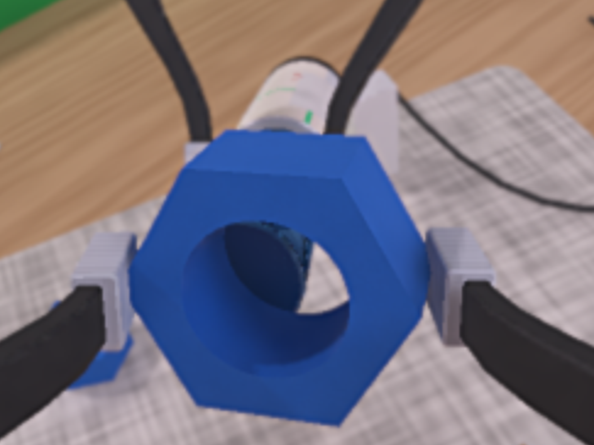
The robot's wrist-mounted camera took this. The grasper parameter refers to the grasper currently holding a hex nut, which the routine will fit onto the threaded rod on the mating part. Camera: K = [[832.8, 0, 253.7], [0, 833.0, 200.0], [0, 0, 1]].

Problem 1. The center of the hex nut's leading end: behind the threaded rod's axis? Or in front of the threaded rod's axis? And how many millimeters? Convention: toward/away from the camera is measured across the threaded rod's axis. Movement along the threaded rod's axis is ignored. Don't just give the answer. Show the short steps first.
Leading end at [296, 245], threaded rod at [237, 282]
Gap along the axis ≈ 3.3 mm
Pushed straight on, it lands at [297, 237]
Its miss has a component of 60.7 px toward the viewer
Scale that way ≈ 5.37 px/mm
Offset = 60.7 / 5.37 = 11.3 mm
Final answer: In front, 11.3 mm
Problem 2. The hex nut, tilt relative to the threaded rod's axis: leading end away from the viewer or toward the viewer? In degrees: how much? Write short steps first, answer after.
If it were straight, the hex nut would be seen about 23° from end-on
It's seen about 27° from end-on
Its back end leans 27 - 23 = 4° away from the viewer, so its leading end points toward the viewer
Final answer: Toward, 4°
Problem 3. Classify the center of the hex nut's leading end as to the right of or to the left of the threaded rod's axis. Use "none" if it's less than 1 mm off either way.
Right
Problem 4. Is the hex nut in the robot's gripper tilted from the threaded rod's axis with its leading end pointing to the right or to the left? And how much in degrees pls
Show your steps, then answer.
Leading end at [296, 245]
20 mm back along its center line: [263, 300]
If it were straight, that would be at [283, 299]
The difference has a component of 18.5 px to the left
At about 7.07 px/mm, that's 18.5 / 7.07 = 2.6 mm
Its back end leans asin(2.6 / 20) = 7° that way, so its leading end points to the right
Final answer: Right, 7°
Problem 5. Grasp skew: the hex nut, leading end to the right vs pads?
Yes
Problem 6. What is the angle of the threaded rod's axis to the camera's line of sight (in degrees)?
26°
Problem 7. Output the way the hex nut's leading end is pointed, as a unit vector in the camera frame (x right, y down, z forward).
[0.28, -0.34, 0.90]
